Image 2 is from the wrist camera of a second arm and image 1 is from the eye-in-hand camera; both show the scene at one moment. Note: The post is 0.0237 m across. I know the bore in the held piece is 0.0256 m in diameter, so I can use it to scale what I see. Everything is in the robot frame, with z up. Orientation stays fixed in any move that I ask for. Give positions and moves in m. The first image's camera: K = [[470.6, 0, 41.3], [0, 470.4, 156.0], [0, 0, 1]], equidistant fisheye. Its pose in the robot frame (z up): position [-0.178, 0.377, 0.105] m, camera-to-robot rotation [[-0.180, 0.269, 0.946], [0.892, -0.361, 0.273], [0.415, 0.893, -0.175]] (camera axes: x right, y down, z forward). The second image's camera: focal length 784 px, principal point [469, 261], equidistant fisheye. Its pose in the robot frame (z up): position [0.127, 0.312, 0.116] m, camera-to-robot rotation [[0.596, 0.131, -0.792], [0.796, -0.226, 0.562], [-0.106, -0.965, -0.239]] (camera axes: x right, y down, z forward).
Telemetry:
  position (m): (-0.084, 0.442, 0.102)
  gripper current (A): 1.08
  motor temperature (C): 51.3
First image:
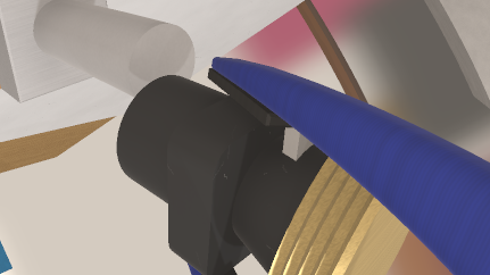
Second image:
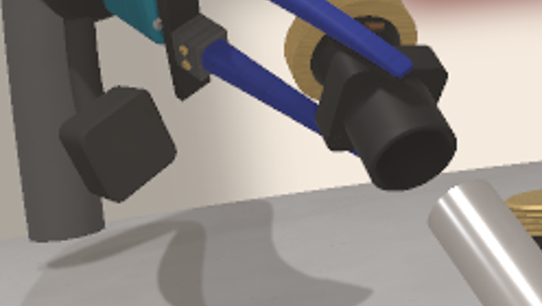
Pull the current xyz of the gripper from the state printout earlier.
(-0.084, 0.442, 0.102)

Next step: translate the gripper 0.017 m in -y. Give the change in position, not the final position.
(0.000, -0.017, 0.000)

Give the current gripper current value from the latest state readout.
1.08 A
